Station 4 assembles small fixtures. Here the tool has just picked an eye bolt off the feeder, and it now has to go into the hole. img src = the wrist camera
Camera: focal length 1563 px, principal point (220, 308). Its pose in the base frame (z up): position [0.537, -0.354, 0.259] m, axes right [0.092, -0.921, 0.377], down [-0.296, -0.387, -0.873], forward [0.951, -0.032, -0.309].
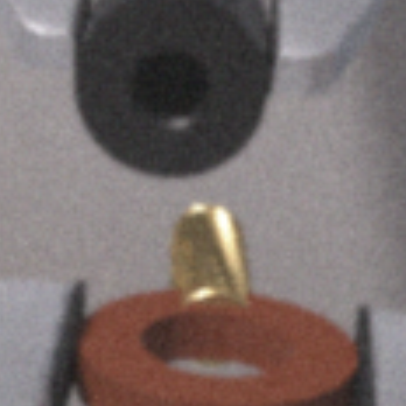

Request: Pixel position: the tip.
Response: (207, 238)
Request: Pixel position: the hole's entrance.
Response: (170, 88)
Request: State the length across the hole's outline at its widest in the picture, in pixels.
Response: 74 px
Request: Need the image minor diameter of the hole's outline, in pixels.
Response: 70 px
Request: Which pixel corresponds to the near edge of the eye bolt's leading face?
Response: (211, 204)
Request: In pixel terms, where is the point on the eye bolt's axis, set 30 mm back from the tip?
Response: (214, 357)
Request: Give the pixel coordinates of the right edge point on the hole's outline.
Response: (207, 92)
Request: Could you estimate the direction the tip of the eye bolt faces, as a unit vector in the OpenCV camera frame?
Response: [-0.03, -0.39, 0.92]
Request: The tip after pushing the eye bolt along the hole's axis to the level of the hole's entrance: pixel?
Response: (212, 151)
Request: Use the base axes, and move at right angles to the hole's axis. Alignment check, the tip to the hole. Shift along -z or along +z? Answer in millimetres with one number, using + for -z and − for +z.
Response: -5.4
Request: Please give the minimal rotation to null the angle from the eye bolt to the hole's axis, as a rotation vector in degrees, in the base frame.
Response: [1, -5, -1]
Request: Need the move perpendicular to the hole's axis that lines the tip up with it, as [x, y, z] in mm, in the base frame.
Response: [-1.7, 7.4, 5.4]
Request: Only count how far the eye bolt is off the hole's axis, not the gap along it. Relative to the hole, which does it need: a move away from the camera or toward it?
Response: toward
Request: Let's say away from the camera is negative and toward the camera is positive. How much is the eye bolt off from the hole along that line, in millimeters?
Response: -7.4 mm
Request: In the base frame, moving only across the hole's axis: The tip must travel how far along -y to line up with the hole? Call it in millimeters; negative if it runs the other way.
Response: -7.4
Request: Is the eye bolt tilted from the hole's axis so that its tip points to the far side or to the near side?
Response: far side
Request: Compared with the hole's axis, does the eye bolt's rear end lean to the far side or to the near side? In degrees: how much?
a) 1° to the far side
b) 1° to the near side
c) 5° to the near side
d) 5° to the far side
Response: c
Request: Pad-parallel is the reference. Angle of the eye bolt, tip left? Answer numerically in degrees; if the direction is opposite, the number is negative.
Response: 4
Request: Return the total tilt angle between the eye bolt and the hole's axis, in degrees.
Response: 5°
